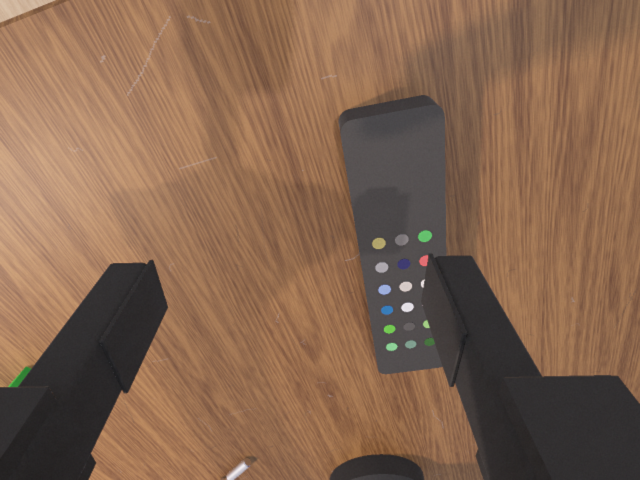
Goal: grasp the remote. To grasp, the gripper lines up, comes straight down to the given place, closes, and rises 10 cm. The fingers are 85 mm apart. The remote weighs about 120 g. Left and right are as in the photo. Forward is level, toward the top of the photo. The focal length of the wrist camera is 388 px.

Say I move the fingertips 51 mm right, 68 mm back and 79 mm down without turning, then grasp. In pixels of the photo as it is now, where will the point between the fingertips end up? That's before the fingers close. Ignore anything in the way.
(389, 286)

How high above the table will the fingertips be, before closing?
12 mm

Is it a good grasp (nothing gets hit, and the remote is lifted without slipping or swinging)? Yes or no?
Yes

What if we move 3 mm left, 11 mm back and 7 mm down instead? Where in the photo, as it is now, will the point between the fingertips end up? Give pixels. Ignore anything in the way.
(286, 293)

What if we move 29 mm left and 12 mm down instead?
(210, 260)

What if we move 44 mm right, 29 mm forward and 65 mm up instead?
(567, 411)
